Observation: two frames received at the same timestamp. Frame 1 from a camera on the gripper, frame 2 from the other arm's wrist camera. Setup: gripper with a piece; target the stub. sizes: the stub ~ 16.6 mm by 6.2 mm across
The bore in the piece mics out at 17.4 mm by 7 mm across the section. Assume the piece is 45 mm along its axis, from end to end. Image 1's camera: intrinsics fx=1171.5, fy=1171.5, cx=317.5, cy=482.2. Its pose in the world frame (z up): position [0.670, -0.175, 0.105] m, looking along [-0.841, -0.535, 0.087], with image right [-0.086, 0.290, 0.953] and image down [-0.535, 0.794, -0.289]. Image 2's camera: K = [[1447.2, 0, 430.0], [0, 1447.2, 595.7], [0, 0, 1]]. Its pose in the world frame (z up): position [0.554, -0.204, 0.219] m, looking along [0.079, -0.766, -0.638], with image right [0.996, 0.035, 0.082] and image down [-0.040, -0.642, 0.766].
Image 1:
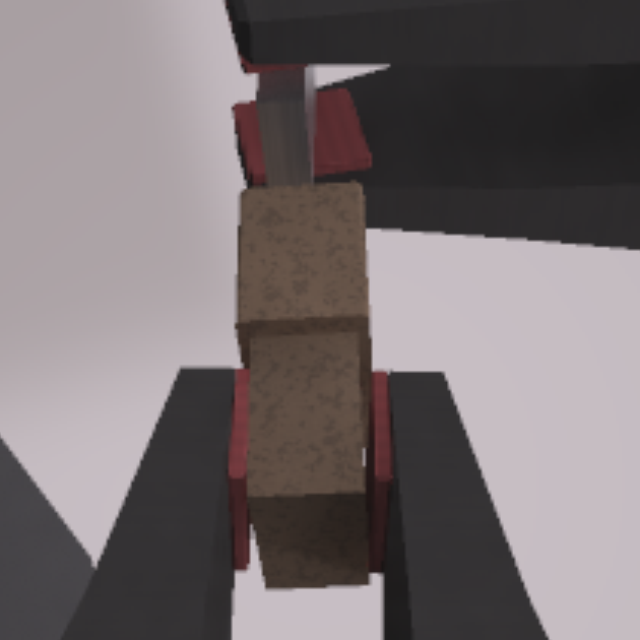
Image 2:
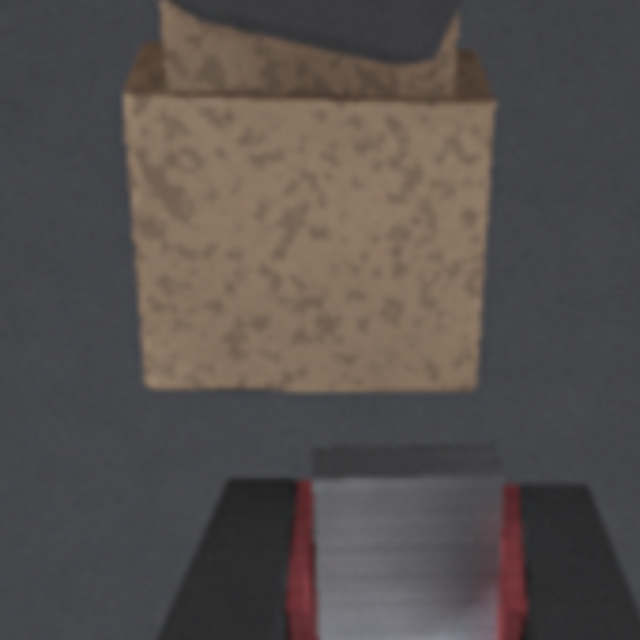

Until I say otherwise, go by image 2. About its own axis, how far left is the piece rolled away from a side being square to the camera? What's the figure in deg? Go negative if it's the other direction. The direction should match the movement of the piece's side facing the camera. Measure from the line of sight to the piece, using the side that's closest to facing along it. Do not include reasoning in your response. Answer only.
0
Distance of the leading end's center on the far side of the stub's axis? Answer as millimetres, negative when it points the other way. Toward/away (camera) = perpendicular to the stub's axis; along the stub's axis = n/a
-2.7
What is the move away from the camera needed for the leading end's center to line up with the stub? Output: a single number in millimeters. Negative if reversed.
2.7
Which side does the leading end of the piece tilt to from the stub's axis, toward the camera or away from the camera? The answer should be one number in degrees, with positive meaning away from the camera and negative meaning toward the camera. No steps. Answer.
2
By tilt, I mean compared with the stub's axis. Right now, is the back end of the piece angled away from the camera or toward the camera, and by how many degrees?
Toward the camera, 2 degrees
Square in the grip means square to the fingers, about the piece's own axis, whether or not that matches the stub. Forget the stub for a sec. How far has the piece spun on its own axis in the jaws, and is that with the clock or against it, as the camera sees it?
5 degrees against the clock
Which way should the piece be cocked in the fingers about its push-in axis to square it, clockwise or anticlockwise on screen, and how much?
clockwise, 5°
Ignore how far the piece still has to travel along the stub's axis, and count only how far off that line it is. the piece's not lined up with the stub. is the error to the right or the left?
to the left
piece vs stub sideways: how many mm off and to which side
7.9 mm, left
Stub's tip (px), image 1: (286, 152)
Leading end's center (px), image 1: (307, 258)
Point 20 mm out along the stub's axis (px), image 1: (282, 263)
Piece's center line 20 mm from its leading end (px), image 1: (309, 374)
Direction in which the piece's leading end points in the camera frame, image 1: [-0.02, -0.83, 0.56]
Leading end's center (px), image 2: (312, 350)
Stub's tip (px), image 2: (406, 461)
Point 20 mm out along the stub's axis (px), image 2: (406, 241)
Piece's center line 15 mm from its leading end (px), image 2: (311, 170)
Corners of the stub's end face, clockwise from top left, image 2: (312, 447), (496, 443), (503, 475), (312, 479)
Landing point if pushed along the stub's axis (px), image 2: (316, 476)
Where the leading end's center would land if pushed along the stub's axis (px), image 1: (309, 195)
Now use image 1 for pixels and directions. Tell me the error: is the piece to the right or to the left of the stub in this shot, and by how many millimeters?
To the right, 3.3 millimeters
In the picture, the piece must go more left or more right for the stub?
More left
